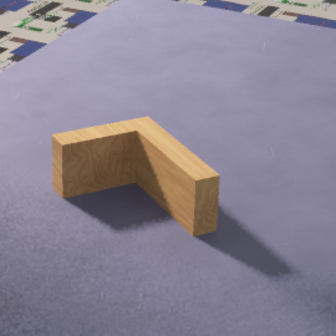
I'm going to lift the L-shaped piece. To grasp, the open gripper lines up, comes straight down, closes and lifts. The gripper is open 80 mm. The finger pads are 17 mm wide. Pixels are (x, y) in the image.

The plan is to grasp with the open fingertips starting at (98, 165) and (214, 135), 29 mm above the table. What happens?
It's held firmly, and lifts cleanly.
